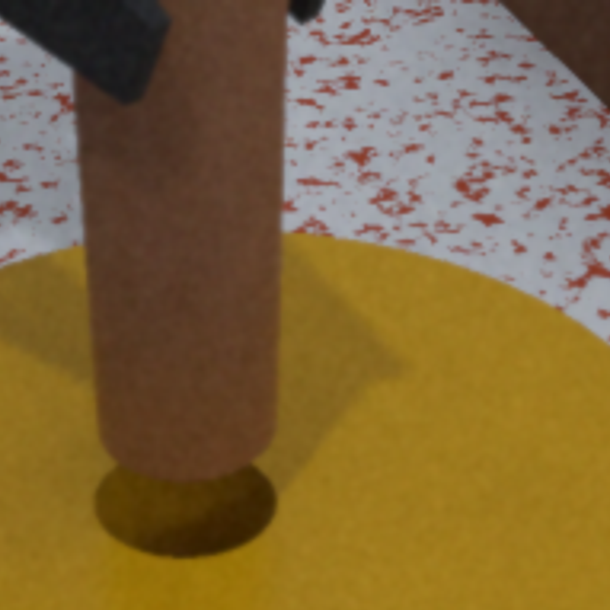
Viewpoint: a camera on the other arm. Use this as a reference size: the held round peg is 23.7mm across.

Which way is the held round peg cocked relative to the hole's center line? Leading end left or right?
right

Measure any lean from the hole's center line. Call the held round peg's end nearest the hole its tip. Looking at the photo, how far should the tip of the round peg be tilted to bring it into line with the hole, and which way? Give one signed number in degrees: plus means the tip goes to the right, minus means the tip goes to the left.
-2°

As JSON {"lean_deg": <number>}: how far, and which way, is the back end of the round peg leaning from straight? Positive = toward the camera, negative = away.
{"lean_deg": 3}

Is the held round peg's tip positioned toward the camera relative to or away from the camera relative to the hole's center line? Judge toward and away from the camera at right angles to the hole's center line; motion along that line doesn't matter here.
away

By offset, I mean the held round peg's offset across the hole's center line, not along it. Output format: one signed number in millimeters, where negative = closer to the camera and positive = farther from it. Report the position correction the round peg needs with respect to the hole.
-2.3
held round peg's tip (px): (187, 434)
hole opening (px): (184, 500)
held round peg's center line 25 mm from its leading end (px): (183, 270)
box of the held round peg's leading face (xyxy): [113, 389, 262, 482]
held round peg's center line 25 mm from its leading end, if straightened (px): (189, 264)
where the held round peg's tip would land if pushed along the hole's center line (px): (186, 490)
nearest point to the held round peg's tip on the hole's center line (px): (185, 444)
